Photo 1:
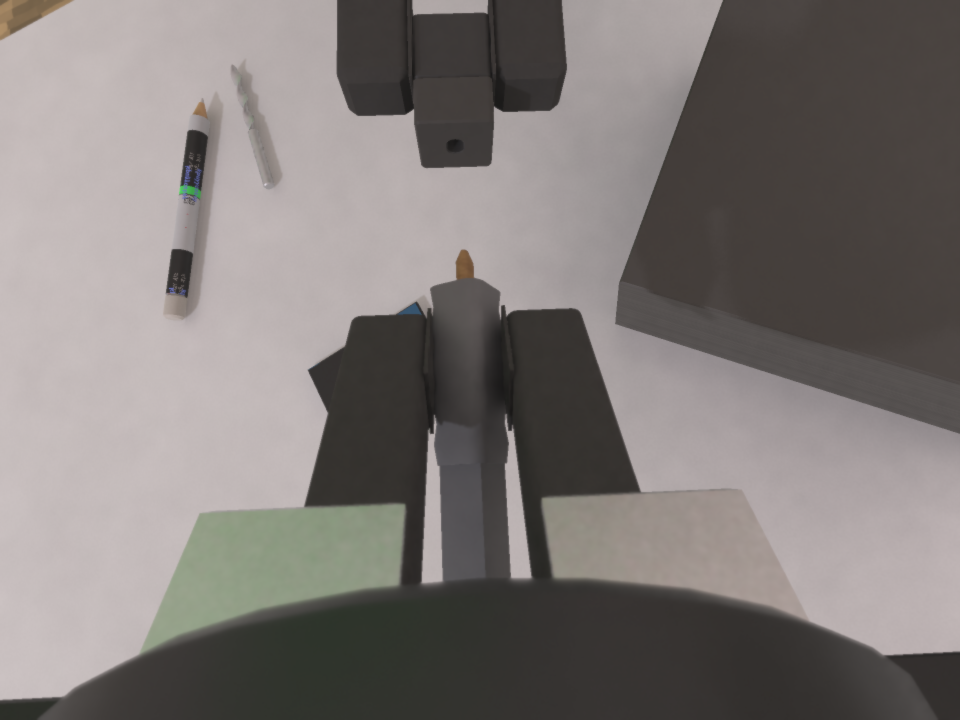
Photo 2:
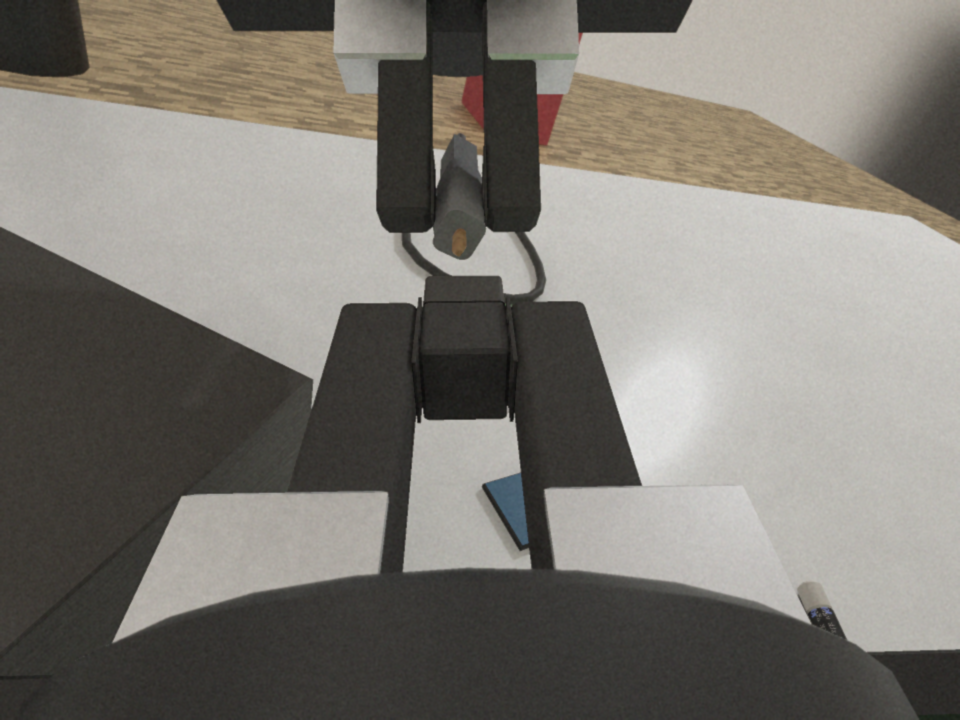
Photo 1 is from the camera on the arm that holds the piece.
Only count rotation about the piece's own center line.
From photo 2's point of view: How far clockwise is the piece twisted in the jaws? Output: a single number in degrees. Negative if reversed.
+28.7

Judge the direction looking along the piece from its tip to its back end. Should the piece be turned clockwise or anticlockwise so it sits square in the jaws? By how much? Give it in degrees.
28.7° anticlockwise

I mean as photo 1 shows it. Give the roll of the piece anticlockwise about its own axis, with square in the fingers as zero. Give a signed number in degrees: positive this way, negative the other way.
+28.7
